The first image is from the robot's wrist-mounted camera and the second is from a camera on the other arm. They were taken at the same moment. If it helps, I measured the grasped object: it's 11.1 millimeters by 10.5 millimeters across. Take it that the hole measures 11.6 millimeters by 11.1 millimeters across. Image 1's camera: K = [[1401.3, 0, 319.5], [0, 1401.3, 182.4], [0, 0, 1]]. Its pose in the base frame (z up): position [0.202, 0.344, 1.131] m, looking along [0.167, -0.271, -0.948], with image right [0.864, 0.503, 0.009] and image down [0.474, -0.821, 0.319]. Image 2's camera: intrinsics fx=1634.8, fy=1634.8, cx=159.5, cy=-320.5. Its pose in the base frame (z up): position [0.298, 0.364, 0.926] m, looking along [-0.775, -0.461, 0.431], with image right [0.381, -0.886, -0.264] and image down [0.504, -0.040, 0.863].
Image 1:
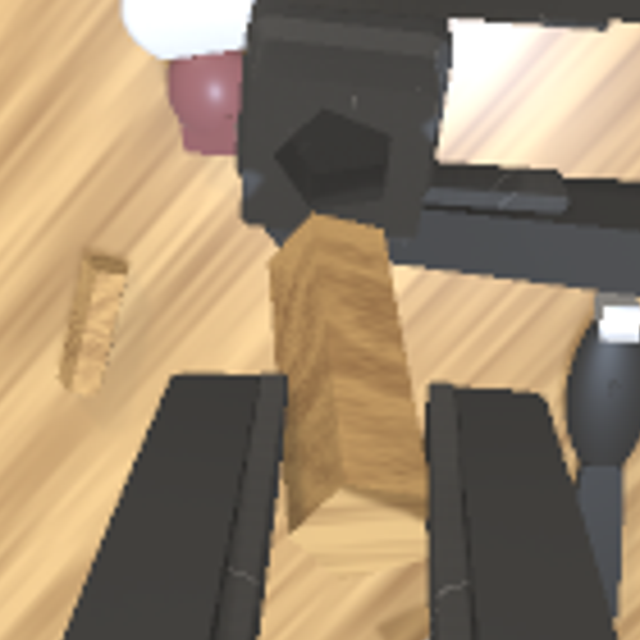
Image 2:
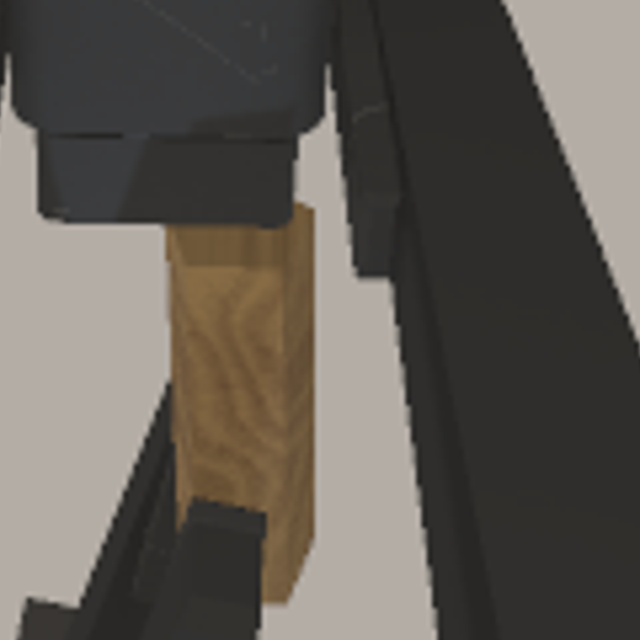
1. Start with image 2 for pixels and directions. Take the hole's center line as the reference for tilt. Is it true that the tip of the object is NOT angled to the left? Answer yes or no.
no
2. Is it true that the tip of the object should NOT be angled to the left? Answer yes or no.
yes
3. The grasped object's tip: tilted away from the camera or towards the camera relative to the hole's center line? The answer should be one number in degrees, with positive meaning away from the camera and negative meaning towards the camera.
8
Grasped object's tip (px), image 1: [330, 259]
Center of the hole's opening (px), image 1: [336, 162]
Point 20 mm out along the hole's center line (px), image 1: [325, 288]
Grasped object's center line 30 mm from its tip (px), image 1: [364, 513]
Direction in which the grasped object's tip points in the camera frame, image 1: [-0.08, -0.60, 0.80]
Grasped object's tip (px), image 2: [237, 223]
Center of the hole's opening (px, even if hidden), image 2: [167, 129]
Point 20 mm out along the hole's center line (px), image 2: [162, 324]
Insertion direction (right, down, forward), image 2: [0.02, -0.88, -0.48]
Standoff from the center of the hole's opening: 8.5 mm
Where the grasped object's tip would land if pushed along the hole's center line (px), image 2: [242, 135]
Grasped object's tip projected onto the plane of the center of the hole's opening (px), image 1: [335, 208]
